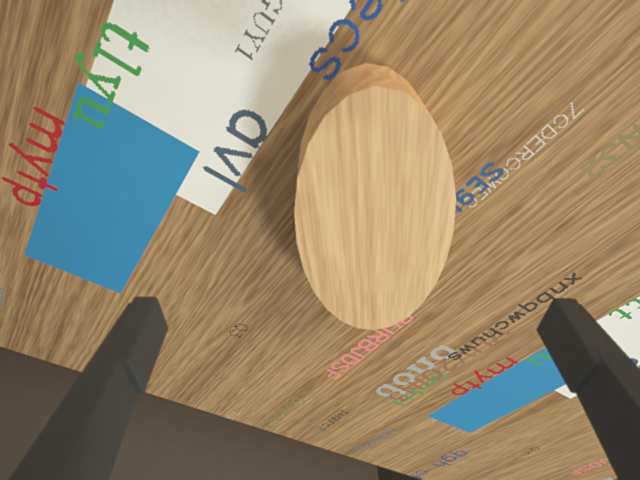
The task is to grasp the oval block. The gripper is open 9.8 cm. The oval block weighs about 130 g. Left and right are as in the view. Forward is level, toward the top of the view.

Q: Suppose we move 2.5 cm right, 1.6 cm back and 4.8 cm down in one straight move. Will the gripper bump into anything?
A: No.

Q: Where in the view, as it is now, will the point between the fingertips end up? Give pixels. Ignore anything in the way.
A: (409, 245)

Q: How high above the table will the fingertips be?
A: 5.6 cm

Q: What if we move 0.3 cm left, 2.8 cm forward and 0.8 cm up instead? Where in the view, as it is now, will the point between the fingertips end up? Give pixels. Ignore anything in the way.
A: (348, 250)

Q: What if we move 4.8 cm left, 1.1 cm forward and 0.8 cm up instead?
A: (143, 308)

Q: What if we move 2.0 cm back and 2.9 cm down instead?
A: (345, 288)

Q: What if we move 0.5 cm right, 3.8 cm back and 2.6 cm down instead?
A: (357, 327)

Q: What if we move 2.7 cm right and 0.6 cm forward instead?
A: (465, 298)

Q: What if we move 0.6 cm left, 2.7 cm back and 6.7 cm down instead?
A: (325, 237)

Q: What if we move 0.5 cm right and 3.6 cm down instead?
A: (362, 229)

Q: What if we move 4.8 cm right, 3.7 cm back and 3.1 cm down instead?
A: (470, 315)
